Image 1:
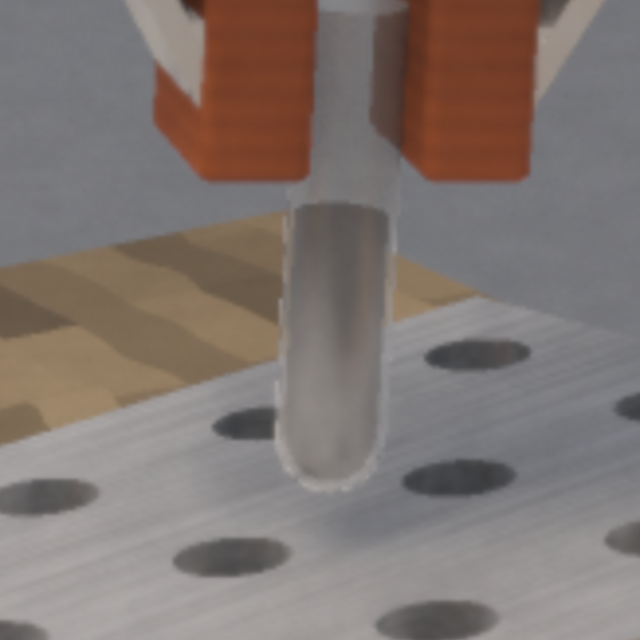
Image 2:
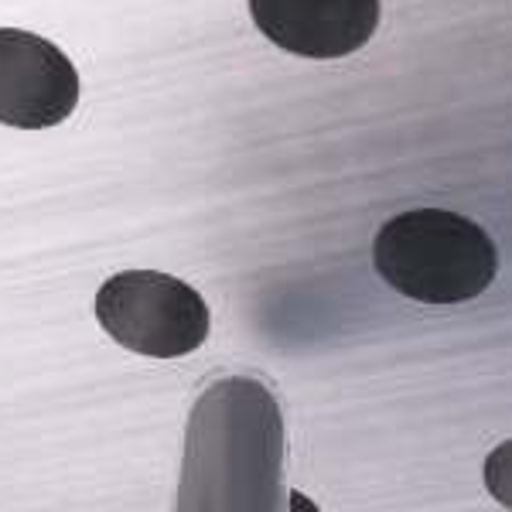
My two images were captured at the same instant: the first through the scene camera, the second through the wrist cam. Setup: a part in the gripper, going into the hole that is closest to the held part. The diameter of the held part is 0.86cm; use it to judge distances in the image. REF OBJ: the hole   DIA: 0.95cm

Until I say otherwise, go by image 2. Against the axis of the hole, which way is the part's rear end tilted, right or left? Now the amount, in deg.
right, 7 degrees
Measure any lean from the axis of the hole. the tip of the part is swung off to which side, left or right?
left
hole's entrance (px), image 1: [232, 557]
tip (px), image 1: [327, 488]
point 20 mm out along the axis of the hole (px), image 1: [211, 314]
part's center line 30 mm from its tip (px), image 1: [346, 118]
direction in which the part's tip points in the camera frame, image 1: [-0.09, 0.95, 0.30]
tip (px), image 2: [239, 379]
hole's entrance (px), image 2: [152, 314]
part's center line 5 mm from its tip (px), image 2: [234, 434]
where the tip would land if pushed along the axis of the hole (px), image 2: [250, 333]
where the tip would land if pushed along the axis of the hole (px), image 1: [332, 543]
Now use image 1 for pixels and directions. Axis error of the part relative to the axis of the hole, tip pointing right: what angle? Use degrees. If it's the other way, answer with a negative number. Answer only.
-7
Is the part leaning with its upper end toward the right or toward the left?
Its upper end is leaning toward the right.
